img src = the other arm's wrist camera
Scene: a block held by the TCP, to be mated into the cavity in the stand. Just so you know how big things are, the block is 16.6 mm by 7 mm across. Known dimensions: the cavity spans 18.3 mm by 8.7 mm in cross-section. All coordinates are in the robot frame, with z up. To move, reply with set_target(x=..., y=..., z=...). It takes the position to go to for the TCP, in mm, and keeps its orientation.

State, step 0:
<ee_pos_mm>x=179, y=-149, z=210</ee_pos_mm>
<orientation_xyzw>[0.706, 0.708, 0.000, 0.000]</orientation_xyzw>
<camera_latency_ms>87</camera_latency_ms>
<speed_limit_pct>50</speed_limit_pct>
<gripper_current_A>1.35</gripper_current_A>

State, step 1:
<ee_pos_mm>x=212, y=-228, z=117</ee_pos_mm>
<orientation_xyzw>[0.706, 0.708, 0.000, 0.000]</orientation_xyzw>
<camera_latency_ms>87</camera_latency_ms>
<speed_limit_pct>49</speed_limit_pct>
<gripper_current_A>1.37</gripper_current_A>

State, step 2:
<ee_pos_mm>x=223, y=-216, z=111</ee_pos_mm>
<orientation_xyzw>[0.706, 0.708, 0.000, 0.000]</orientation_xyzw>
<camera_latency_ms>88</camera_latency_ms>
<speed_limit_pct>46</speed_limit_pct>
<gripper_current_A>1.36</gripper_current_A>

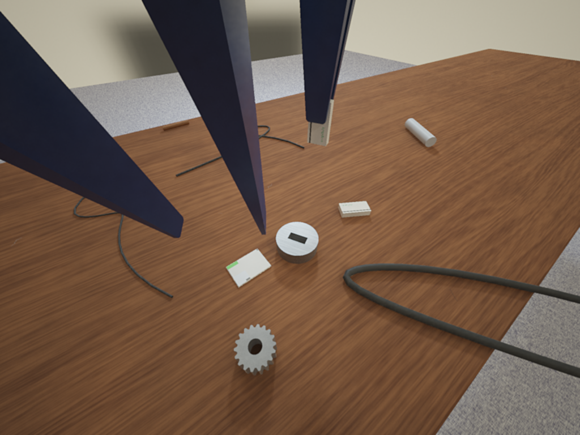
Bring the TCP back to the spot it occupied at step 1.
set_target(x=212, y=-228, z=117)
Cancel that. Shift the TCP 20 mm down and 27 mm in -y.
set_target(x=223, y=-243, z=91)
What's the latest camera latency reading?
88 ms
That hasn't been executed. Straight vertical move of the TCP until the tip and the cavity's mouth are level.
set_target(x=223, y=-216, z=32)
